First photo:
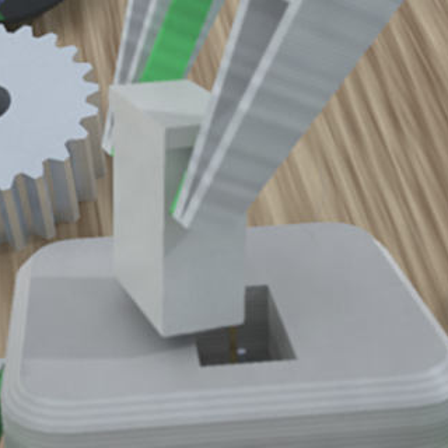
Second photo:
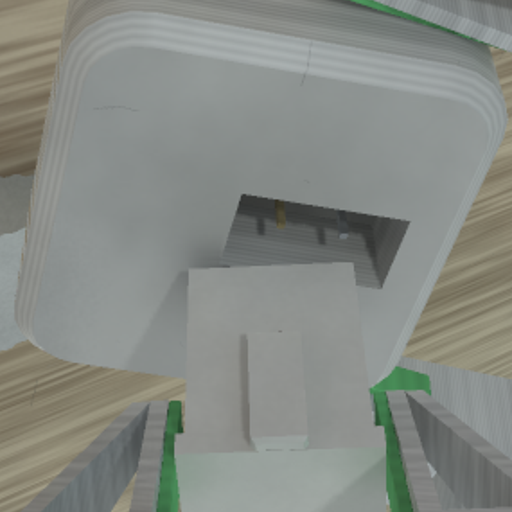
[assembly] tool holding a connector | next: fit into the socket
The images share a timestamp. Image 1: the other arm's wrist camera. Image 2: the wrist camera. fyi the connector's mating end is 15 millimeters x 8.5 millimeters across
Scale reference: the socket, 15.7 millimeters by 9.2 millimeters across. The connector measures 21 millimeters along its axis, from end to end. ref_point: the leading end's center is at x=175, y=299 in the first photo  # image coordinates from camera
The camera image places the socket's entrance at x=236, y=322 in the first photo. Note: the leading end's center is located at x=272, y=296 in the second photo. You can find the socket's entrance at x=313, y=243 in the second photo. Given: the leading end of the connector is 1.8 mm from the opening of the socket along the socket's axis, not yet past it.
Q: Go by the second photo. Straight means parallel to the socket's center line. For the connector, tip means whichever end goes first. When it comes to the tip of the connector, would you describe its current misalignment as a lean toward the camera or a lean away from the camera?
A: Away
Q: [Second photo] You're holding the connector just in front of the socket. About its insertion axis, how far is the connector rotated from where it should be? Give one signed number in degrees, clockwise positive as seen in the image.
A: -16°
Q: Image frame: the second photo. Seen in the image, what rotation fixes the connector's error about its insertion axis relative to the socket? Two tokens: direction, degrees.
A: clockwise 16
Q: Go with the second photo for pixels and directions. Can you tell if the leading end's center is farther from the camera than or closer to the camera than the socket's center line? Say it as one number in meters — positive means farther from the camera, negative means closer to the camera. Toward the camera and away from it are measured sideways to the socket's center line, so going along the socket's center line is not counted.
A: 0.0049
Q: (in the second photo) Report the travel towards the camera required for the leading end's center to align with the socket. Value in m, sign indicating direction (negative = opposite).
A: 0.0049
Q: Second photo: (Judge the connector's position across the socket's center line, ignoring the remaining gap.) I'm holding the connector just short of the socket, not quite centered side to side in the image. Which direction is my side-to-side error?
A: Leftward.
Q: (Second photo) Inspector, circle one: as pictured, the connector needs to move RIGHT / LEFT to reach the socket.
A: Right
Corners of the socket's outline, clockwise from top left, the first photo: x=183, y=290, x=267, y=284, x=297, y=359, x=200, y=366
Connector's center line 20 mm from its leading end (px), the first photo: x=177, y=111
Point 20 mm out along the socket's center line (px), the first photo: x=231, y=134
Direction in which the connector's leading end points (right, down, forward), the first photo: [-0.01, 0.98, 0.20]
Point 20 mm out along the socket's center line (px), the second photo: x=330, y=426
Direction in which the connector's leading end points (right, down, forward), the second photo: [0.02, -0.54, 0.84]
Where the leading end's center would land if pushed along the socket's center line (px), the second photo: x=271, y=282
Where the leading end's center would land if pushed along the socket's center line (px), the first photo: x=175, y=315
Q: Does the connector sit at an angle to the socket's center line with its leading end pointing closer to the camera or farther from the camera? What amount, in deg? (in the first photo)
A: Closer, 1°
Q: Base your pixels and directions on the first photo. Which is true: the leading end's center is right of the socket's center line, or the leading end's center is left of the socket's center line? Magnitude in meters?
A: Left, 0.0062 m
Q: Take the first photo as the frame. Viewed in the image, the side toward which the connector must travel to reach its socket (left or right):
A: Right
